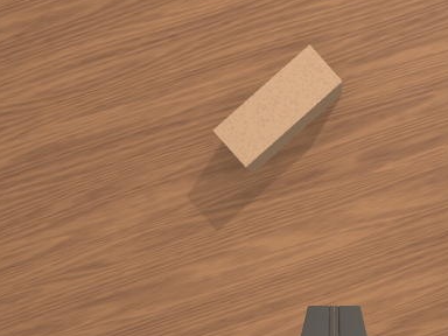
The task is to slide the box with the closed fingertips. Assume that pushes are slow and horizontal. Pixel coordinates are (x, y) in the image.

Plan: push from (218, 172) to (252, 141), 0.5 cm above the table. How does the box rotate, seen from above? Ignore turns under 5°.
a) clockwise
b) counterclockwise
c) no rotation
c
